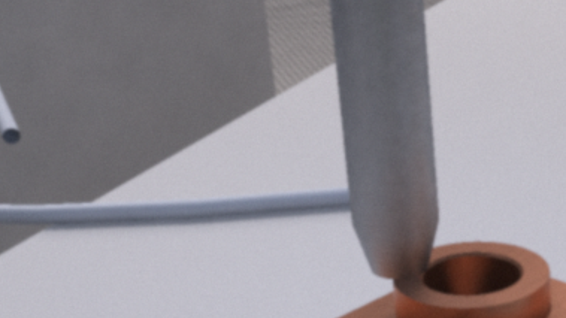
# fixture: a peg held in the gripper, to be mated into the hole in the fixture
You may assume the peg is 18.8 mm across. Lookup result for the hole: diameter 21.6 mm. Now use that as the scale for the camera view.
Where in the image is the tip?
[399, 267]

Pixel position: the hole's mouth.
[471, 273]

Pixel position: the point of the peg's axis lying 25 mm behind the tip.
[390, 160]

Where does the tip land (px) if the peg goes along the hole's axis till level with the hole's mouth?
[400, 273]
